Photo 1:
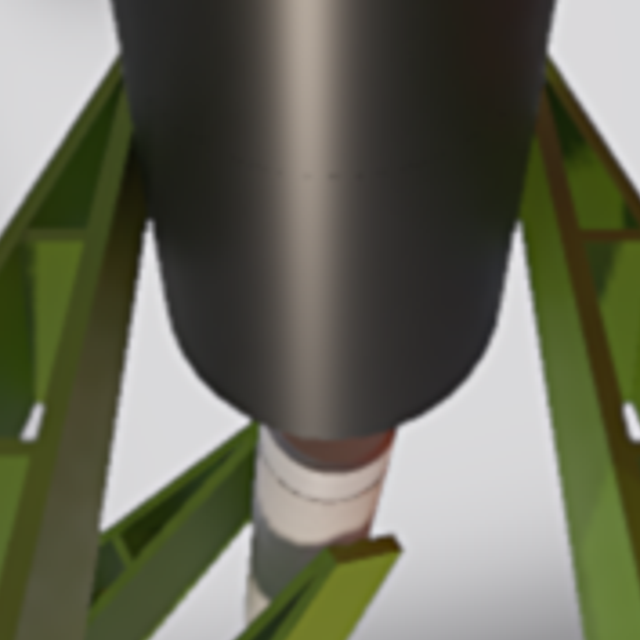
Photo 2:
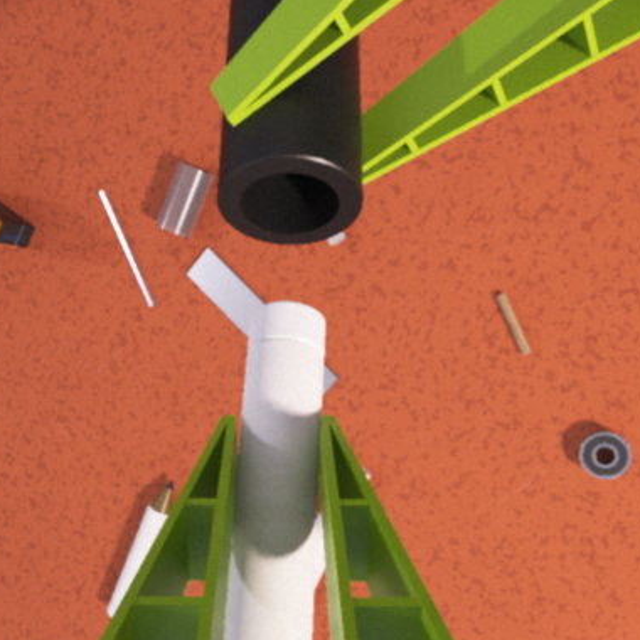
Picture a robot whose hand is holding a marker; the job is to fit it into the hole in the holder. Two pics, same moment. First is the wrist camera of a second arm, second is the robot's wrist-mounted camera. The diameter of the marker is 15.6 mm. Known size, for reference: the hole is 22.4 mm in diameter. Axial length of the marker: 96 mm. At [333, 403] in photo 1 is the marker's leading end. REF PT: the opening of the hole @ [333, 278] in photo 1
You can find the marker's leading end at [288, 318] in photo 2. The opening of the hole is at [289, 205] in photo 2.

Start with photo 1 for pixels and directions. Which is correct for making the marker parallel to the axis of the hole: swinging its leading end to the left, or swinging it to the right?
left

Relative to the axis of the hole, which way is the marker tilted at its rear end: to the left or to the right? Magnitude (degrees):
left, 4.2°
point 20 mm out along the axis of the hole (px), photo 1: [333, 367]
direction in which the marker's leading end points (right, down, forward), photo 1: [0.07, -0.59, -0.81]
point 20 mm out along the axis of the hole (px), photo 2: [288, 282]
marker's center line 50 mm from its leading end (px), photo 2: [271, 555]
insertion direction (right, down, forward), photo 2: [0.03, -0.92, 0.40]
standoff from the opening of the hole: 28.8 mm
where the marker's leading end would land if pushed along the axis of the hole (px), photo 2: [290, 204]
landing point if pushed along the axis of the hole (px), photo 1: [333, 280]
